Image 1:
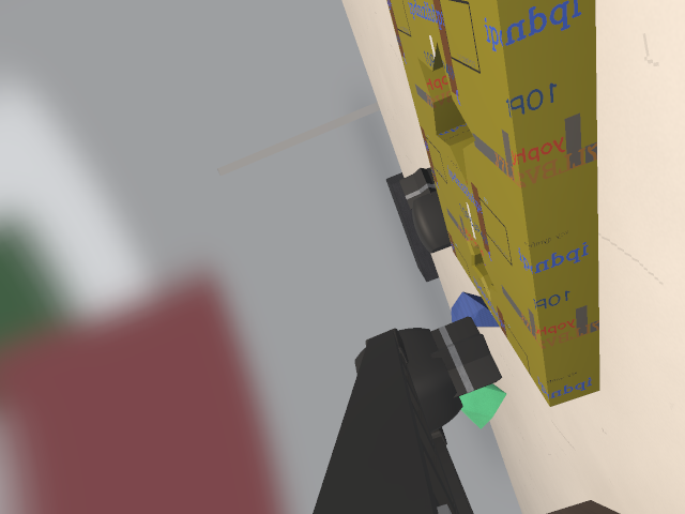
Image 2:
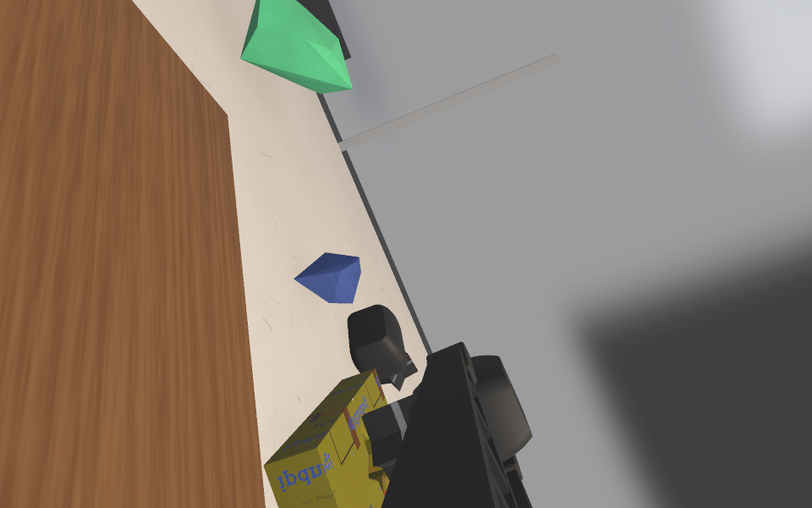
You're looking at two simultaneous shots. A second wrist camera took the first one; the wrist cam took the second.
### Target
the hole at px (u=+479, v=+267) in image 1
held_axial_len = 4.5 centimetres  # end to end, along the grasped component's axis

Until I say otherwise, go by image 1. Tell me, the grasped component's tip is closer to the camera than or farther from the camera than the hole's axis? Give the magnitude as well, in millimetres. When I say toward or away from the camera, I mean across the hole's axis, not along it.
Closer, 9.2 mm
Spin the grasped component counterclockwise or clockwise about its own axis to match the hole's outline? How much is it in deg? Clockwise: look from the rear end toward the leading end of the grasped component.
Clockwise, 3°
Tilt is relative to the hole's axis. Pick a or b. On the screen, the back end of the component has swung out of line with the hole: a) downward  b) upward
a
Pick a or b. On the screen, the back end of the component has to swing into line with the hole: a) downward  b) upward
b
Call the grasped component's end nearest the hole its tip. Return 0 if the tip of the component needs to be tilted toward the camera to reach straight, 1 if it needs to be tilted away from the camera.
1
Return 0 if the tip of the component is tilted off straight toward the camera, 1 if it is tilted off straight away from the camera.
0
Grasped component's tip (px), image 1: (487,349)
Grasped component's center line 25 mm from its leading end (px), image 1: (420,376)
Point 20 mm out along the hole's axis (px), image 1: (430,285)
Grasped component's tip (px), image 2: (379,447)
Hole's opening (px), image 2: (376,459)
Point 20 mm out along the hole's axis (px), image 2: (427,443)
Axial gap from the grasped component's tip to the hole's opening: 10.8 mm
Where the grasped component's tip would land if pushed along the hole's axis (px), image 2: (347,457)
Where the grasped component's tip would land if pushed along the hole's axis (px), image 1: (516,339)
